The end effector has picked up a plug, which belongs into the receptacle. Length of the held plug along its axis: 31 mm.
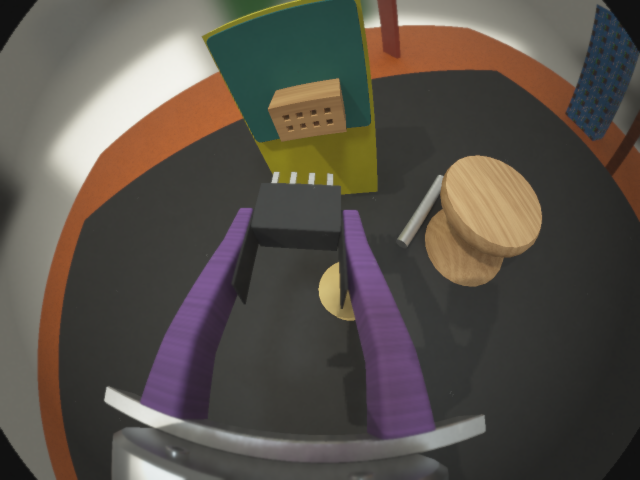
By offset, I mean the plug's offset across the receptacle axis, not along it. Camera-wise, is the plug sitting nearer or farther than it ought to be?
farther
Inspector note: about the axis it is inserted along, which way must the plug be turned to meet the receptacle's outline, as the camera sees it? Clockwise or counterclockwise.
counterclockwise
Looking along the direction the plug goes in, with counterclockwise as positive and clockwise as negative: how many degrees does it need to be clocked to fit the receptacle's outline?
13°
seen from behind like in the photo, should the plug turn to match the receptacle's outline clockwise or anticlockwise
anticlockwise
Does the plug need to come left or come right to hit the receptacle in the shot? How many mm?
Left, 1.8 mm
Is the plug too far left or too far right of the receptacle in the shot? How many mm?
Right, 1.8 mm
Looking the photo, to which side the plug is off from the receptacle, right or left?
Right
